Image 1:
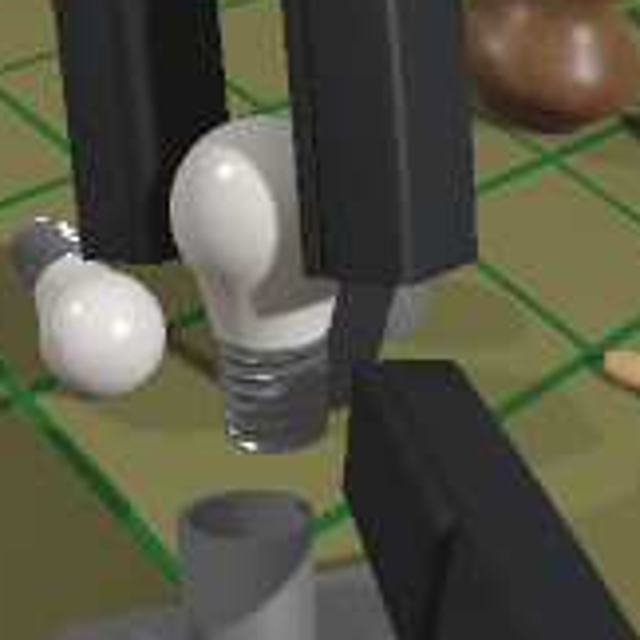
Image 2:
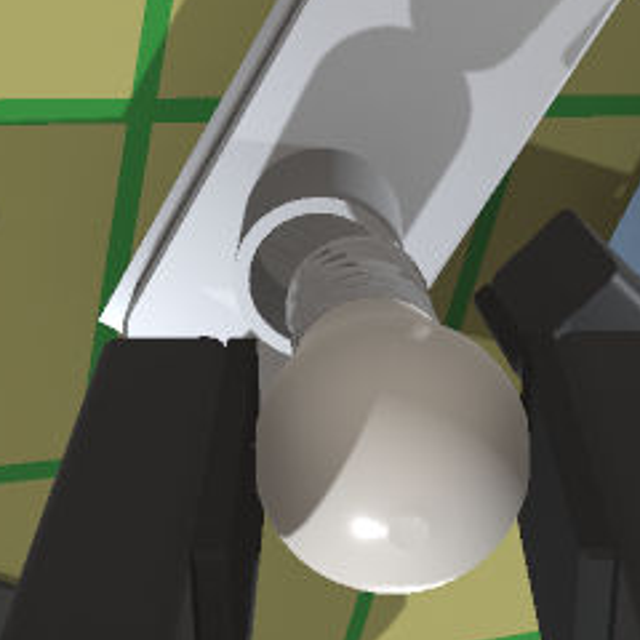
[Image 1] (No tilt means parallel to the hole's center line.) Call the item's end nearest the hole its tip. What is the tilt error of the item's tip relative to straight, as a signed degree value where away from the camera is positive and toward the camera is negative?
+7°
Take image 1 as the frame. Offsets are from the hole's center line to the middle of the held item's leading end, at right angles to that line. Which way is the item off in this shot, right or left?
It's off to the right.
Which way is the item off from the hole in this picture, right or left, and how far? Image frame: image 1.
Right, 4.5 mm
